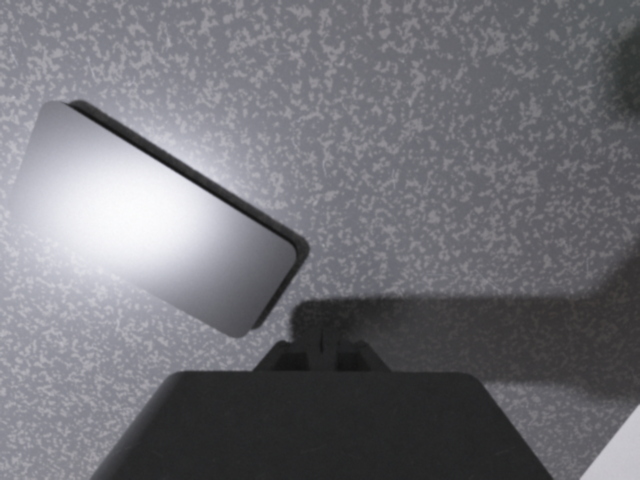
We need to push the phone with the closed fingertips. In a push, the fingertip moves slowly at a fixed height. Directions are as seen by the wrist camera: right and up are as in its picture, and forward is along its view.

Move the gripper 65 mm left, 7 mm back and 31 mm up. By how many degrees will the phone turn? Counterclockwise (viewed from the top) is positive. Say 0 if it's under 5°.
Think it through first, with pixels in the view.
The push goes from [321, 344] to [206, 293].
In the view, it goes mostly left.
The center of mass is at [159, 230].
The push's line passes below the center of mass.
Pushing left, below the center of mass, turns it clockwise.
Answer: -10

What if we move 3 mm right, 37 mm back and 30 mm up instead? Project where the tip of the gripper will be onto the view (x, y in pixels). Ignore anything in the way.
[328, 308]
